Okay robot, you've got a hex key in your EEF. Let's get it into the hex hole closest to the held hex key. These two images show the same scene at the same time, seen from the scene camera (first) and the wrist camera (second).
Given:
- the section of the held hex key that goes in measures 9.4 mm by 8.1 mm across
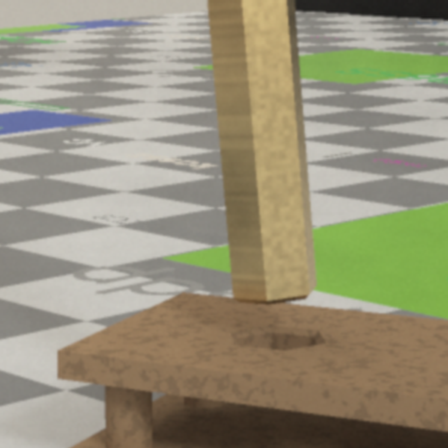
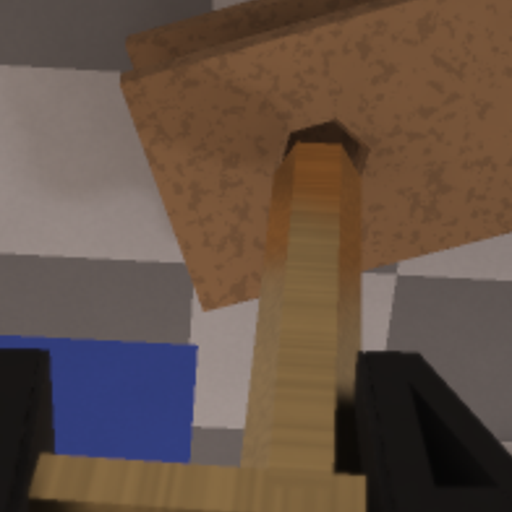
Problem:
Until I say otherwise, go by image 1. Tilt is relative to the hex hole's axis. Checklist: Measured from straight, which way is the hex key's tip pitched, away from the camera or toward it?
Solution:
The tip is pitched 1.9° toward the camera.
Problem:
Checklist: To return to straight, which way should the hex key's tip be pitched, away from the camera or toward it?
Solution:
The tip should be pitched 1.9° away from the camera.
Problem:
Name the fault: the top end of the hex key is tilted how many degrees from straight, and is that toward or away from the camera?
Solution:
1.9 degrees away from the camera
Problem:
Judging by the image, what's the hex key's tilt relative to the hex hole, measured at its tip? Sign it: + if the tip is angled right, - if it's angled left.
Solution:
5.6°
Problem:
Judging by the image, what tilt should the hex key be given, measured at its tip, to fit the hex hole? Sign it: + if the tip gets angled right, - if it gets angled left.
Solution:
-5.6°
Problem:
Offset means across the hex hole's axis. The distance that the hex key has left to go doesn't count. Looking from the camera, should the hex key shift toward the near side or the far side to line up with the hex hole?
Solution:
Near side
